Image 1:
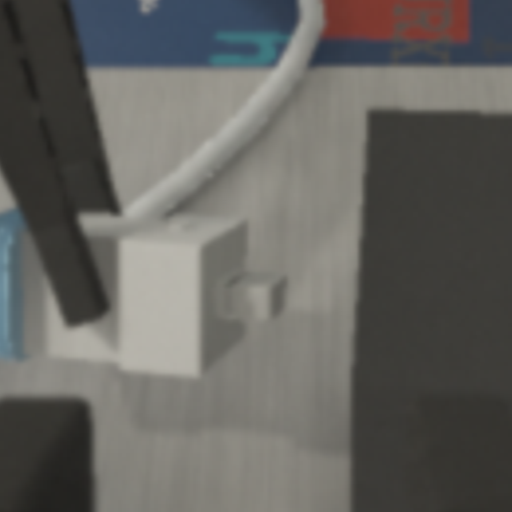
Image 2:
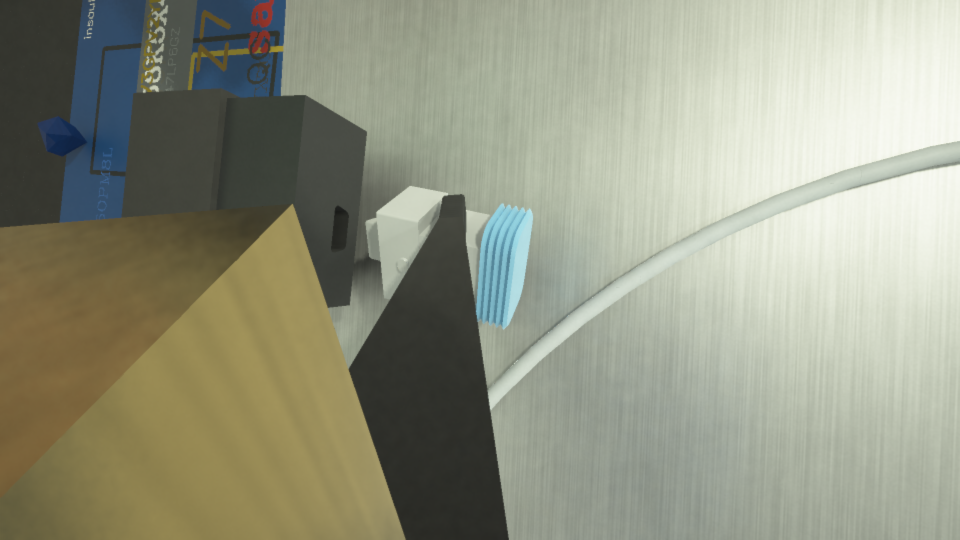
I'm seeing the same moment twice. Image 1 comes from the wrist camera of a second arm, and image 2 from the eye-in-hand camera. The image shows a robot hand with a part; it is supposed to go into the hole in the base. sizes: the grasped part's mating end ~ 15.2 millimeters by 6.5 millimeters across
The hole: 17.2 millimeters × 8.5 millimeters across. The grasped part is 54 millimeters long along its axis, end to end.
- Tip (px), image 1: [278, 298]
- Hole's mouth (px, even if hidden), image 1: [359, 313]
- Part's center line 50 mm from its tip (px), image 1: [15, 279]
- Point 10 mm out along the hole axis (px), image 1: [304, 311]
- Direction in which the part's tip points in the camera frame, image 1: [0.98, 0.08, -0.18]
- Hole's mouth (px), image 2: [340, 229]
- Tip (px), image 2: [372, 236]
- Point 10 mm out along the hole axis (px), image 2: [363, 231]
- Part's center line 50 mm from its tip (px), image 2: [509, 268]
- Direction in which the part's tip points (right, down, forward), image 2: [-0.94, -0.22, 0.25]
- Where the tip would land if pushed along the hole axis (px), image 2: [337, 233]
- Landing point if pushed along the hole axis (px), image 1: [360, 301]
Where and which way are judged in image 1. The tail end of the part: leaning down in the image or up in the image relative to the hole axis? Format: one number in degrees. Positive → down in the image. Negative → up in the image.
-2
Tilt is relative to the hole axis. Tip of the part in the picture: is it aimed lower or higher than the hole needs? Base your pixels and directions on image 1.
lower
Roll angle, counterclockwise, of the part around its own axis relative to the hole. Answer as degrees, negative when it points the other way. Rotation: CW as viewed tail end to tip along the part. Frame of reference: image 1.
32
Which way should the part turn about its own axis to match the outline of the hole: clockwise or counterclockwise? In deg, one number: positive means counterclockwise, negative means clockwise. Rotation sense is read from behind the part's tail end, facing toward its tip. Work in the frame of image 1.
-32
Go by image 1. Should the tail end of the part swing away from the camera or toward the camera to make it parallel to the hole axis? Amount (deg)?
Toward, 8 deg
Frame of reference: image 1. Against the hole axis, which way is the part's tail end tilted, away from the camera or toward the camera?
Away
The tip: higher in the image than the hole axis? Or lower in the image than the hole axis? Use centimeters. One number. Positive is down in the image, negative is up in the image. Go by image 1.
-0.2
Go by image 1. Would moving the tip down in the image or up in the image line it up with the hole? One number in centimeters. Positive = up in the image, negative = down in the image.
-0.2
